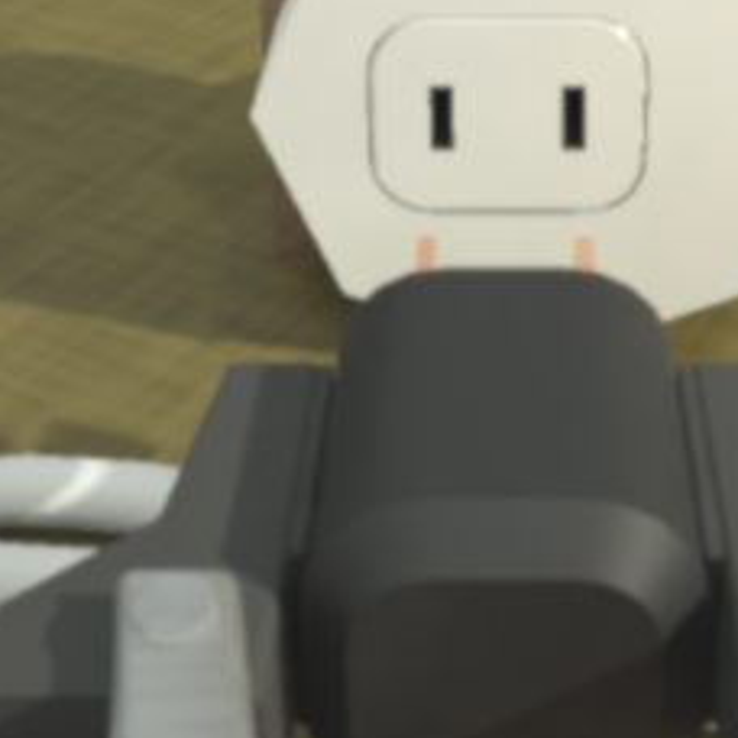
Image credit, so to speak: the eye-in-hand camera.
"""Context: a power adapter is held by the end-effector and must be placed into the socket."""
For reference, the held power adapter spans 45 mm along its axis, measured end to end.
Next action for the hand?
It's lined up and straight, so slide it straight in.
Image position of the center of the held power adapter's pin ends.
[505, 266]
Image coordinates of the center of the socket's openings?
[507, 118]
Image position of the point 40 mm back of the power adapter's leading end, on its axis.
[504, 636]
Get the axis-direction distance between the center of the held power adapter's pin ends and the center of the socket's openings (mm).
26 mm
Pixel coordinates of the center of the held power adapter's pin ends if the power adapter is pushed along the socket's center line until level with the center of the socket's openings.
[505, 117]
